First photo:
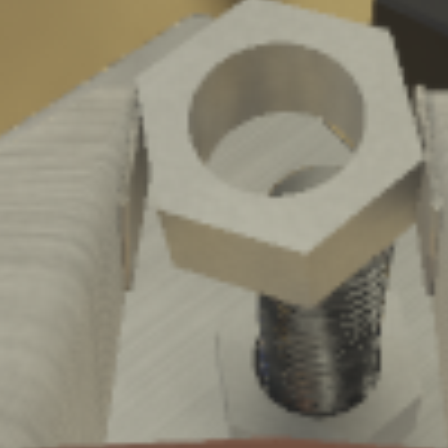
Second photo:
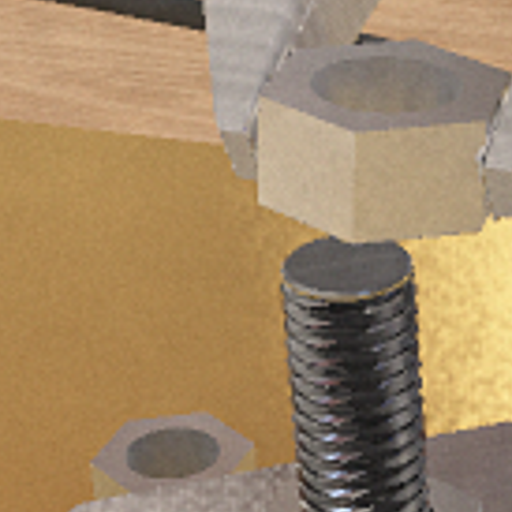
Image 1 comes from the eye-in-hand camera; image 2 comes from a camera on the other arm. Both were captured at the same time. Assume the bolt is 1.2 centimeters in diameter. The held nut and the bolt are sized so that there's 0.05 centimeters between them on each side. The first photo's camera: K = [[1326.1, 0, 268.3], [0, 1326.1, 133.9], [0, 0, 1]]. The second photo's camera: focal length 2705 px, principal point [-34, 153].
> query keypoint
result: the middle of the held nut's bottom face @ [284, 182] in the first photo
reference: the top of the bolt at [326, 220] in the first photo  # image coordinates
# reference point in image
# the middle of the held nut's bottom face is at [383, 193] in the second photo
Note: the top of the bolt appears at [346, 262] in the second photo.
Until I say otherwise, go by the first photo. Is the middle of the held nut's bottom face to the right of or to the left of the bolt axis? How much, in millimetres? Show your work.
Lower end at [284, 182], bolt at [326, 220]
Gap along the axis ≈ 7.0 mm
Pushed straight on, it lands at [283, 226]
Its miss has a component of 43.3 px left
Scale that way ≈ 11.97 px/mm
Offset = 43.3 / 11.97 = 3.6 mm
Answer: Left, 3.6 mm
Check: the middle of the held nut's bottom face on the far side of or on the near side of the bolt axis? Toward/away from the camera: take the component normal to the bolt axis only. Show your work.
The first photo: lower end at [284, 182], bolt at [326, 220]
The second photo: lower end at [383, 193], bolt at [346, 262]
Let g be the gap along the axis, d the offset away from the first photo's camera, and s the offset to the right in the first photo
s ≈ -3.6 mm
In the first photo it looks 2.7 mm out along the axis: 0.51 g + 0.86 d + 0.03 s = 2.7
In the second photo it looks 5.7 mm out along the axis: 0.88 g - 0.41 d + 0.23 s = 5.7
Solving: g = 7.0 mm, d = -0.9 mm
Answer: Near side
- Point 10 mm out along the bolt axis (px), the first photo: [331, 155]
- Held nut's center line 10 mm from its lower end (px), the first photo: [276, 118]
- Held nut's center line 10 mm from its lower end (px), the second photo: [386, 86]
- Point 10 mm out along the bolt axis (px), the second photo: [338, 160]
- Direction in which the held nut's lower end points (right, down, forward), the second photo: [0.03, 0.92, 0.39]
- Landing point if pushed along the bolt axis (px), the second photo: [388, 265]
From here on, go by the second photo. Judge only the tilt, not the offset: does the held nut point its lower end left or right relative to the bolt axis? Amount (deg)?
Left, 5°
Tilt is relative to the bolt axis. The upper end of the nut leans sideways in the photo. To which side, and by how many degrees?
Right, 5°
